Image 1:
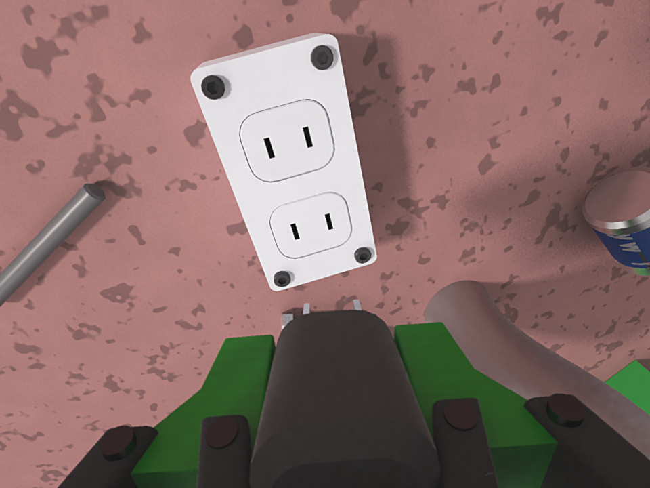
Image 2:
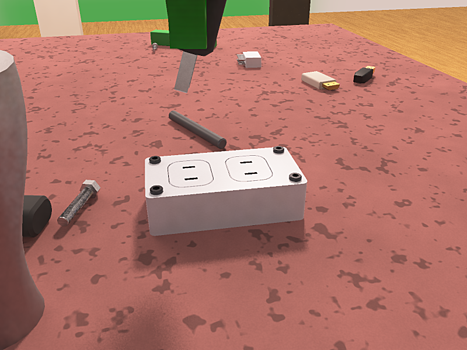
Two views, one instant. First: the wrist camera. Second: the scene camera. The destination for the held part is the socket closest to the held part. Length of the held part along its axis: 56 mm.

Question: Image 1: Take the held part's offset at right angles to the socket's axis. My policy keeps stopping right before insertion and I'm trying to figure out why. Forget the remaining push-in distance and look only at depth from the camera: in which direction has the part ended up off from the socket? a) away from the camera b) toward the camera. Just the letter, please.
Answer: a

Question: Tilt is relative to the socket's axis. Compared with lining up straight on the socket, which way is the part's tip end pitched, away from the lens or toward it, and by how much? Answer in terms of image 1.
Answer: Away from the lens, 18°

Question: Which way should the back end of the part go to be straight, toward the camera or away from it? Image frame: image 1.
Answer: Away from the camera, by 18°.

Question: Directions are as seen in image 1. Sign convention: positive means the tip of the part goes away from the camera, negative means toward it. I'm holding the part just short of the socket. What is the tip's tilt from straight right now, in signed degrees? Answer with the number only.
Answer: 18

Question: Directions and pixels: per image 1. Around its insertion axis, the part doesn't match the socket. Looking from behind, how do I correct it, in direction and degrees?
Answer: Counter-clockwise by 10°

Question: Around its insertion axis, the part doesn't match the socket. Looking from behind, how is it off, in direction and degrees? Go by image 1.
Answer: Clockwise by 10°

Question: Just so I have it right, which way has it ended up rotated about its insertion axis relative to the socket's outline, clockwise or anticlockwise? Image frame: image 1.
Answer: Clockwise

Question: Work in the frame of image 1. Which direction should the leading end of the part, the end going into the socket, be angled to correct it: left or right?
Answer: left

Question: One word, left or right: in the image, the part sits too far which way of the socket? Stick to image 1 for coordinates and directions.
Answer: left

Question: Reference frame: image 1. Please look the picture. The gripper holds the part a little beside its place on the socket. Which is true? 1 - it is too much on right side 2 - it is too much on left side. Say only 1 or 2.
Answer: 2

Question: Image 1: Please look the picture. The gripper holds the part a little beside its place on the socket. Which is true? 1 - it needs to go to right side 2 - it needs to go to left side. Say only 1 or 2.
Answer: 1
